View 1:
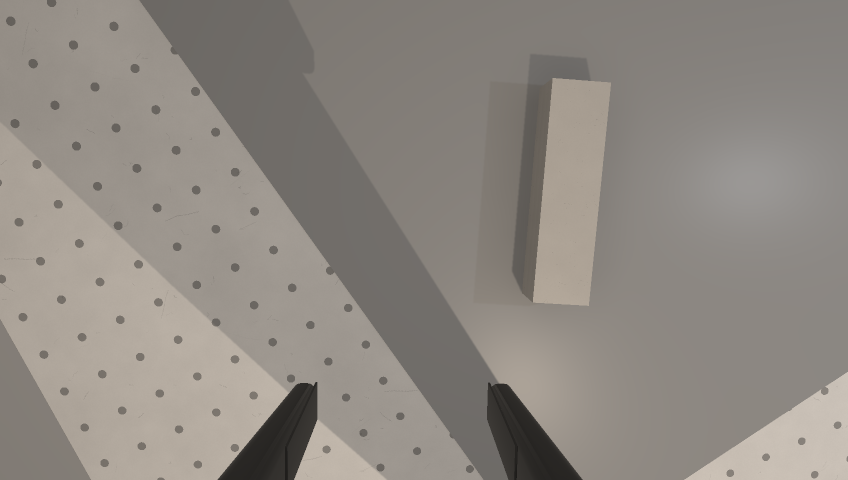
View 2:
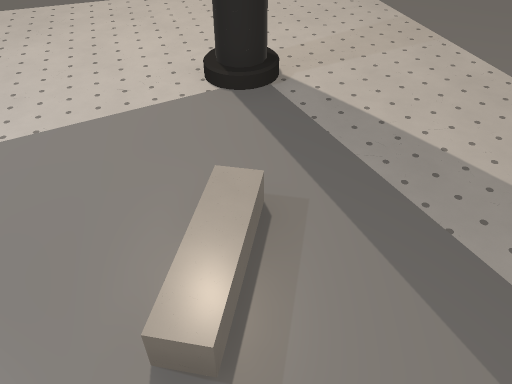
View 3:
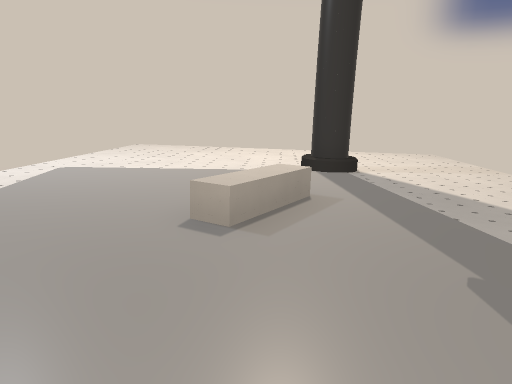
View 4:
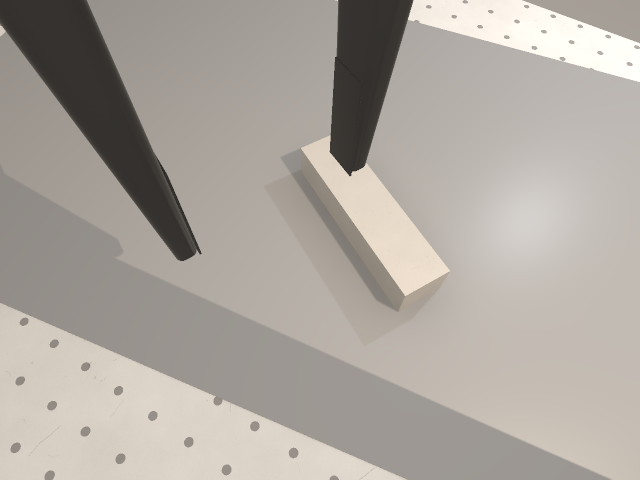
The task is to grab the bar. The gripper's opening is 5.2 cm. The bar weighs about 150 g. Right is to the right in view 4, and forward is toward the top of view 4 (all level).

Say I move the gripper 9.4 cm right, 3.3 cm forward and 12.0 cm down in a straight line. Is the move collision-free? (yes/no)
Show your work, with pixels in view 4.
Path of the gripper's tip: (269, 199) to (453, 270)
Height above the table: 20.5 cm to 8.4 cm
Nothing is in the way.
Answer: yes
